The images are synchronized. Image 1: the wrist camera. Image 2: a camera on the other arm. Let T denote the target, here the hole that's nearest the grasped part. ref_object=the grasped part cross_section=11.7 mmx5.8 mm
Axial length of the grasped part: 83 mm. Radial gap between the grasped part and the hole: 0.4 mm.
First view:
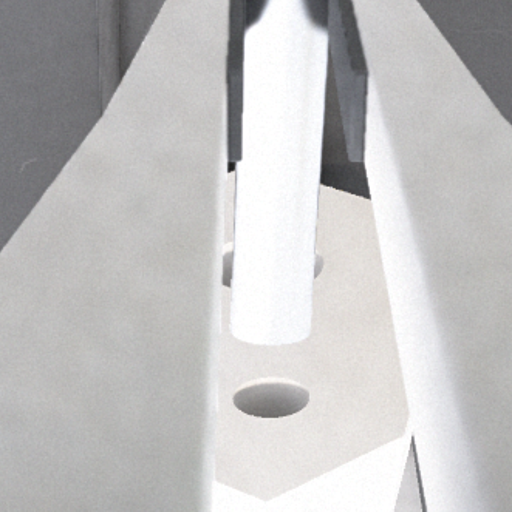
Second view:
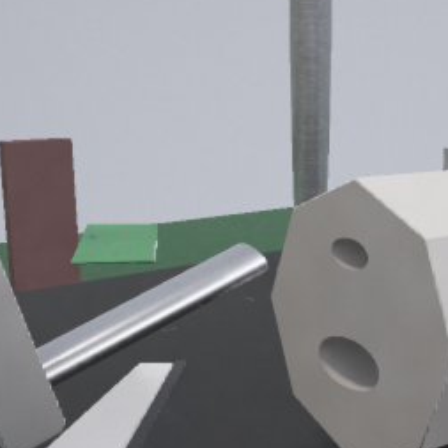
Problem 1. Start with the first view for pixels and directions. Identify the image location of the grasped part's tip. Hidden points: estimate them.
(270, 330)
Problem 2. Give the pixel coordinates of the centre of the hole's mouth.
(271, 397)
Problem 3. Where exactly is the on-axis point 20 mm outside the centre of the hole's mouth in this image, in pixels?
(272, 333)
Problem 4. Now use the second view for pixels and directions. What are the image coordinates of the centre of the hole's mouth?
(349, 253)
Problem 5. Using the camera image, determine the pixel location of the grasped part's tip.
(251, 257)
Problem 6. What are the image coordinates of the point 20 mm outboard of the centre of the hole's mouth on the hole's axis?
(270, 265)
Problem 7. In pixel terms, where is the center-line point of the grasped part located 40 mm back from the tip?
(68, 355)
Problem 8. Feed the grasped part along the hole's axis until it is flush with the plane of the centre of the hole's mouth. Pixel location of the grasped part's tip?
(350, 244)
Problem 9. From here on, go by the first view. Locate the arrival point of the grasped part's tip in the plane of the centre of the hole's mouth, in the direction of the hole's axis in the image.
(268, 410)
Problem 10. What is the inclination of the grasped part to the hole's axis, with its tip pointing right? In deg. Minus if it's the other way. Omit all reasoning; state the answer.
-1
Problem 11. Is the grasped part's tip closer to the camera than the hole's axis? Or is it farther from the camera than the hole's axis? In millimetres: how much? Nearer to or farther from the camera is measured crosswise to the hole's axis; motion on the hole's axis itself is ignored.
closer, 2 mm
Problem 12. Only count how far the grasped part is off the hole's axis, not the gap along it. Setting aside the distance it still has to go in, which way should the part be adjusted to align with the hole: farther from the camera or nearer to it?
Farther
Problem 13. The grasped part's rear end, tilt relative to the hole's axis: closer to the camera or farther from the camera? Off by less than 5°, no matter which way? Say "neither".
farther
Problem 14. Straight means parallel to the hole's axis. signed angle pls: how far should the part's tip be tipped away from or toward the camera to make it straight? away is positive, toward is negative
+20°
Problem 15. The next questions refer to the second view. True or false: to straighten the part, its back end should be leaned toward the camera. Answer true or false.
true
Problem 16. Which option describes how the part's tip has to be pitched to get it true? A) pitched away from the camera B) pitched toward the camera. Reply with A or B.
A
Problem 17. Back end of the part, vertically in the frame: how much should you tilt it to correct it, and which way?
19°, up
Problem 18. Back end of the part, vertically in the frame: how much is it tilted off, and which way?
19°, down
